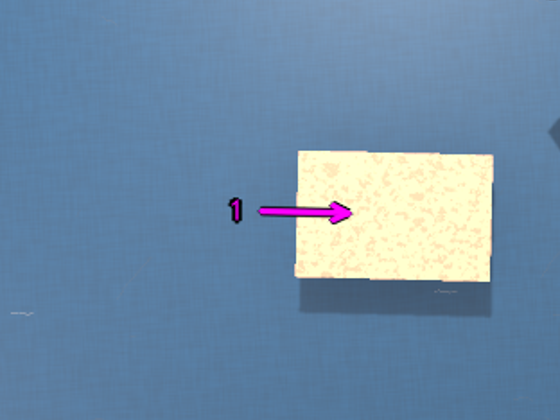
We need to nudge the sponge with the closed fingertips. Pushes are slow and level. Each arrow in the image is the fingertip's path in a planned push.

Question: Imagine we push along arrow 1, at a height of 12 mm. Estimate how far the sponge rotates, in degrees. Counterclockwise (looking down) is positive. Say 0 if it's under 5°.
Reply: 0
